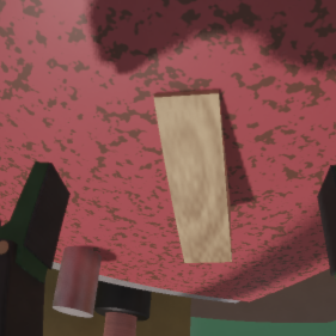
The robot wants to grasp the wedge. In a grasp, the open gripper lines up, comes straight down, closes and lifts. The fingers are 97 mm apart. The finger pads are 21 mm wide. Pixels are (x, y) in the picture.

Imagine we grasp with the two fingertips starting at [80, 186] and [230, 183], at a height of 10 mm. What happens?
It's held firmly, and lifts cleanly.
